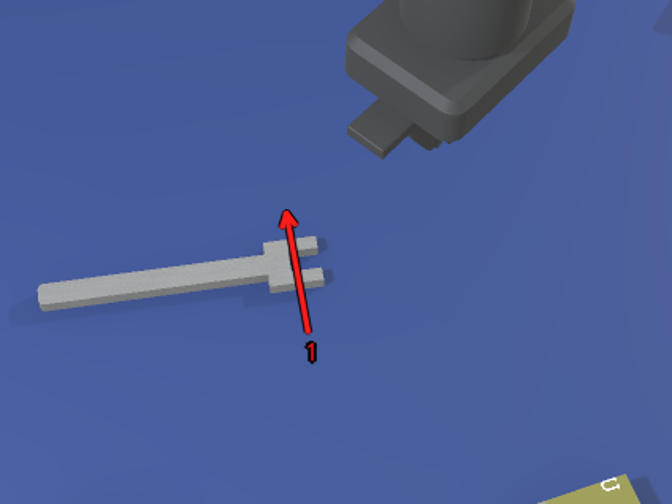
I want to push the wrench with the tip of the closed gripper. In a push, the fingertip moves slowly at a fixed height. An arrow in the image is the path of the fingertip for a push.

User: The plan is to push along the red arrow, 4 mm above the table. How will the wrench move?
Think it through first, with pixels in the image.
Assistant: The push goes from [308, 331] to [286, 213].
In the image, it goes mostly up.
The center of mass is at [193, 277].
The push's line passes right of the center of mass.
Pushing up, right of the center of mass, turns it counterclockwise.
Answer: It slides, and turns counterclockwise by about 35° (seen from above).
